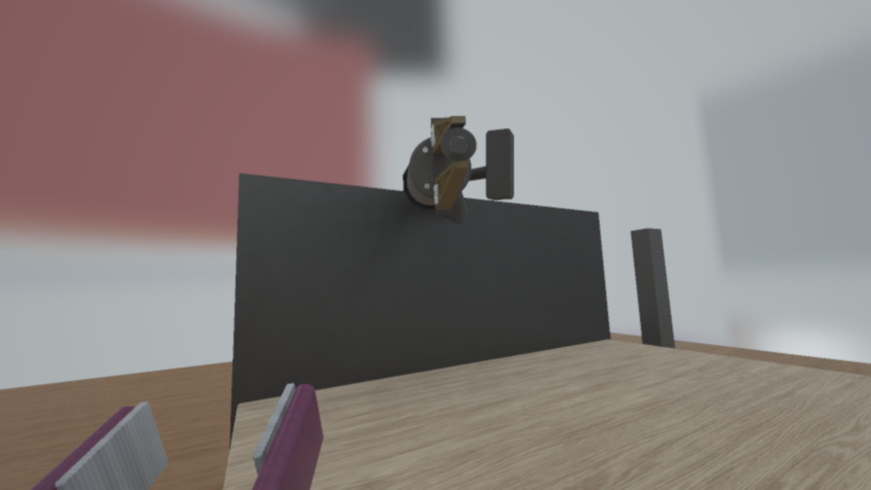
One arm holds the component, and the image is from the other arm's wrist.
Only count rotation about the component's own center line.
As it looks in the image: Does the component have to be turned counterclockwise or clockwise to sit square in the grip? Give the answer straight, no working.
Counterclockwise

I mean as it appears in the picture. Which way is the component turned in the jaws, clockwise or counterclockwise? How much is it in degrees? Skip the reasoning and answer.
Clockwise, 18.8°

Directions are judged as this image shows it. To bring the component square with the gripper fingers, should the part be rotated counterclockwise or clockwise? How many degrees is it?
Counterclockwise, 18.8°
